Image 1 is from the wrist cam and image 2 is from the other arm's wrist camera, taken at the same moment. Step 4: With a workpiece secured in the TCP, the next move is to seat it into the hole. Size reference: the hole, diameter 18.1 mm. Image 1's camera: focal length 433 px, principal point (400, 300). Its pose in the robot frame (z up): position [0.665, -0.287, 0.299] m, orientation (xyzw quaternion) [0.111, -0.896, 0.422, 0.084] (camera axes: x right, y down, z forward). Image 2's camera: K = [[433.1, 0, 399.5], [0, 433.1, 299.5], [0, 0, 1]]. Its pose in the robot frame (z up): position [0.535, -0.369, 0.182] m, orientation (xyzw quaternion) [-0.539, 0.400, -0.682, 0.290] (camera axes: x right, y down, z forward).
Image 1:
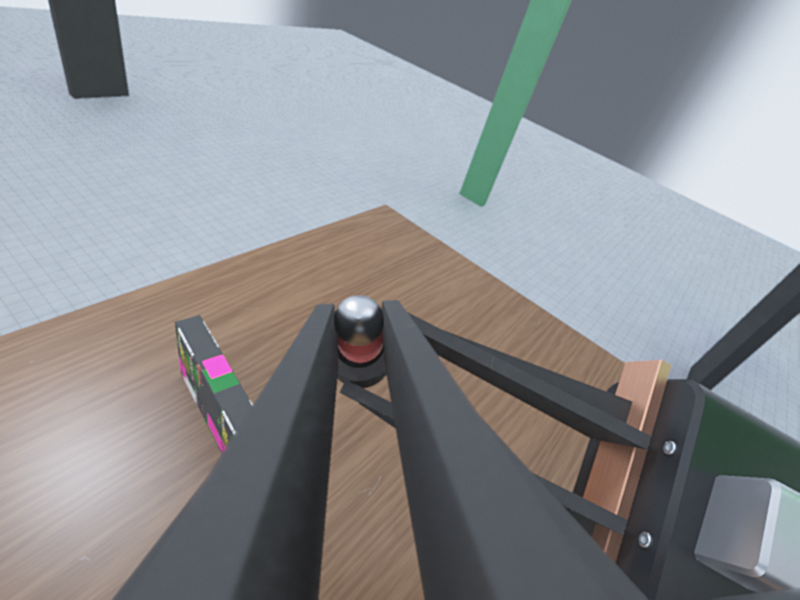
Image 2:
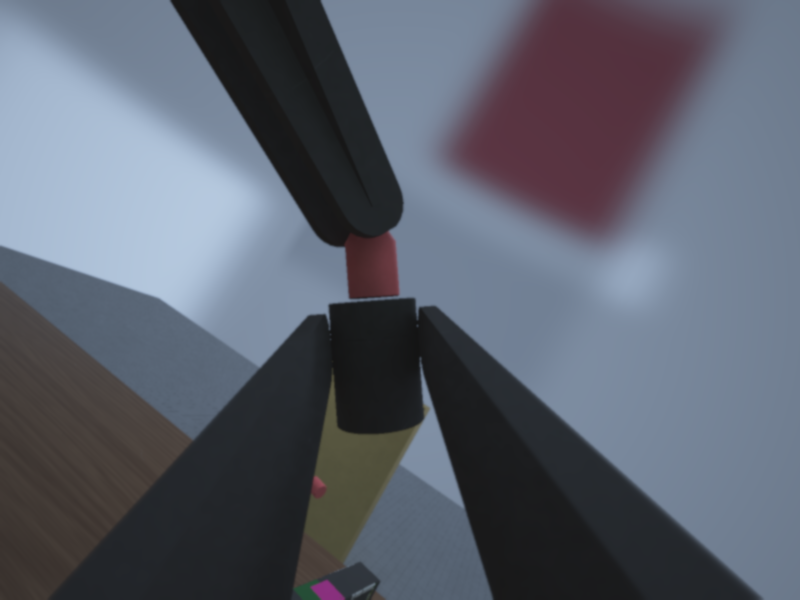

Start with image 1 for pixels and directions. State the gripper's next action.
It's lined up and straight, so slide it straight in.
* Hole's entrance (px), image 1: (359, 341)
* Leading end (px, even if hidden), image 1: (360, 339)
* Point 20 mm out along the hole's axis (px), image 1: (358, 330)
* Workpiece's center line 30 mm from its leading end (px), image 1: (359, 320)
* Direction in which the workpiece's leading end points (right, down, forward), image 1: [-0.07, 0.27, 0.96]
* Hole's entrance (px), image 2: (372, 300)
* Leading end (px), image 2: (374, 297)
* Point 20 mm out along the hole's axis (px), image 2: (367, 235)
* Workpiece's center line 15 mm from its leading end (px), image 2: (370, 249)
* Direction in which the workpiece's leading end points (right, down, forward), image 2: [0.07, 1.00, 0.00]
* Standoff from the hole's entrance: 0.7 mm
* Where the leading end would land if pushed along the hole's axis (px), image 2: (374, 300)
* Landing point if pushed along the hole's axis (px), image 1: (360, 340)
